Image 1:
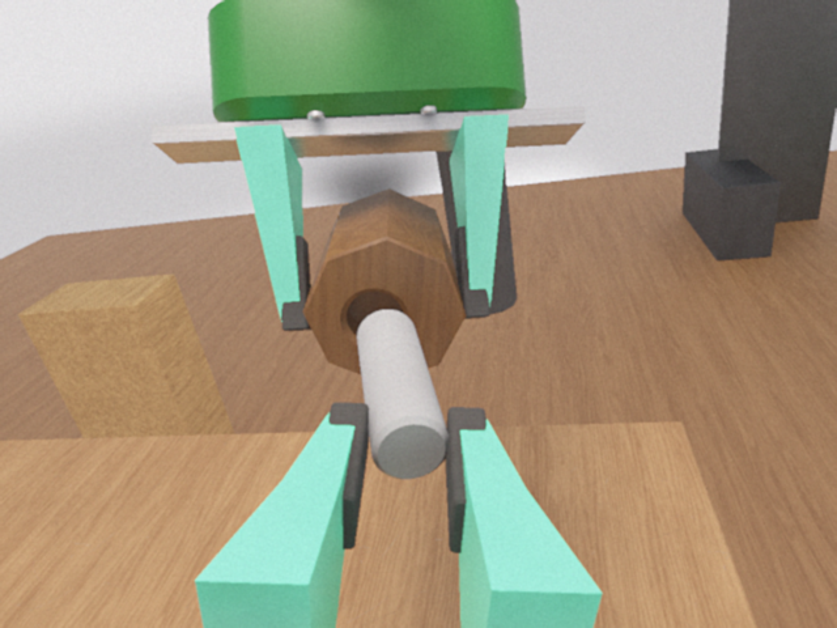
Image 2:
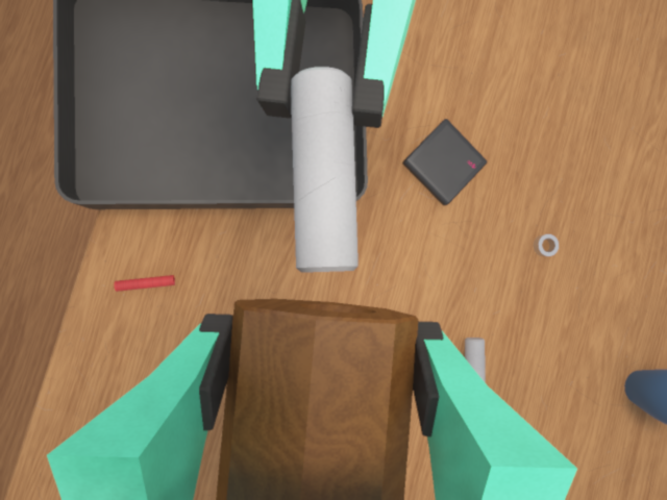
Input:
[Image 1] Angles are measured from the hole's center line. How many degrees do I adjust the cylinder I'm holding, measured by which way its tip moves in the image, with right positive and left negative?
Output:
7°

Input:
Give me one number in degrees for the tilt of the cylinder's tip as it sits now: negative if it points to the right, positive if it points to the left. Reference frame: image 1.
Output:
+7°

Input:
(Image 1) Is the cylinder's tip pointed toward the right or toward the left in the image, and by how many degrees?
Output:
Toward the left, 7°

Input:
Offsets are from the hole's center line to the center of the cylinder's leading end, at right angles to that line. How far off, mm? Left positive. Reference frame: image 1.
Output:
-4 mm

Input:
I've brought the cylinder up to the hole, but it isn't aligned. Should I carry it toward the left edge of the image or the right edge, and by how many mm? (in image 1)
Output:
The left edge, 4 mm
